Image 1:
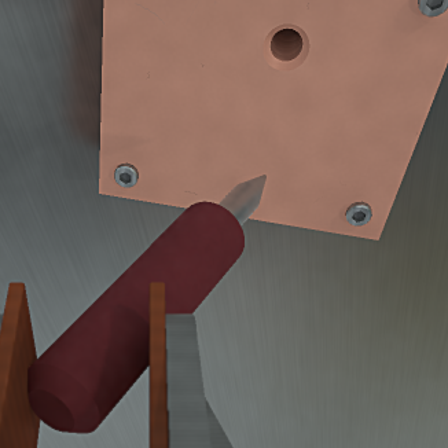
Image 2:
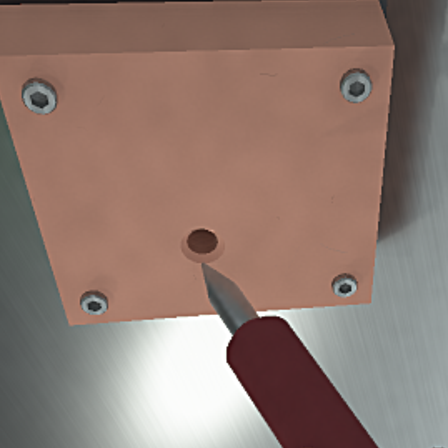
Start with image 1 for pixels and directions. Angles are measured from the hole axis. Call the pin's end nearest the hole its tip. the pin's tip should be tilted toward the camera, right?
yes

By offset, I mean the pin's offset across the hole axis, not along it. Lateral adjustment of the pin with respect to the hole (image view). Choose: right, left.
Right

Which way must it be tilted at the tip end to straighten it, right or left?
left

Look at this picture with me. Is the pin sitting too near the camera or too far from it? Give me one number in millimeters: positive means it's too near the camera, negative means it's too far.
-12.2 mm

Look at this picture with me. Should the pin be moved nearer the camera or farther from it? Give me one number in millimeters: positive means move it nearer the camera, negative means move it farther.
+12.2 mm
